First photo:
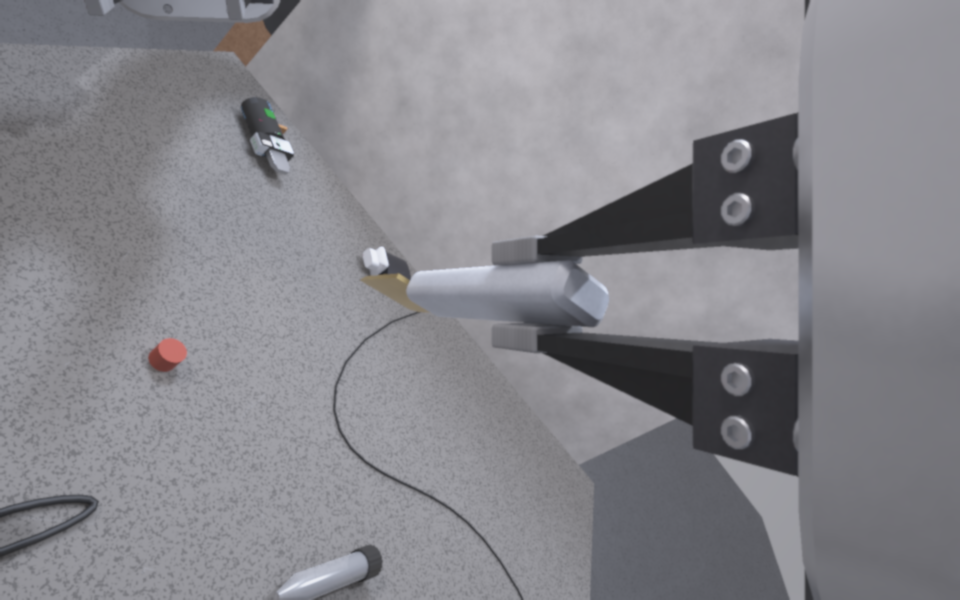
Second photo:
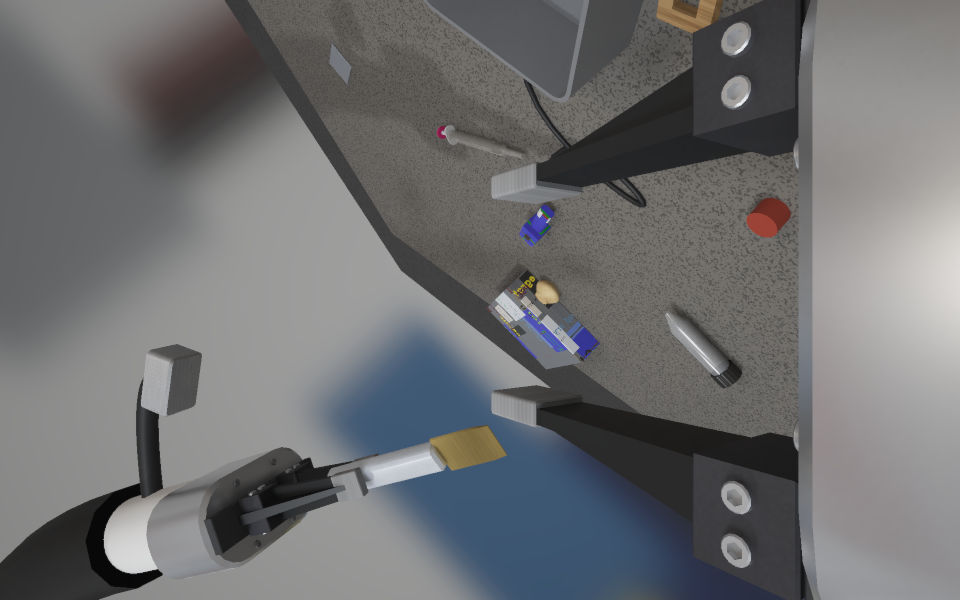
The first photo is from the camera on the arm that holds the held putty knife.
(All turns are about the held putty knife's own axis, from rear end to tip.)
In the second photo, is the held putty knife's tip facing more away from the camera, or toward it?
Toward
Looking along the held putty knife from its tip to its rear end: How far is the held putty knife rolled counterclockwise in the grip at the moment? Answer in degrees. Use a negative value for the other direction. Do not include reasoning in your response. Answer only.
29
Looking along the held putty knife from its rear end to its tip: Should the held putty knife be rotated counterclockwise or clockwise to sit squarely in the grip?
Counterclockwise
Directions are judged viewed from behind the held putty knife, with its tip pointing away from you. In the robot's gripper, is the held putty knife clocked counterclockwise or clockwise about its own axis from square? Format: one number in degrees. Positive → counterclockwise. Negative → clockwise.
-29
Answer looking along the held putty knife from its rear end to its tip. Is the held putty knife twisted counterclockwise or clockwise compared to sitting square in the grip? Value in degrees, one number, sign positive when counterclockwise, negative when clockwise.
-29
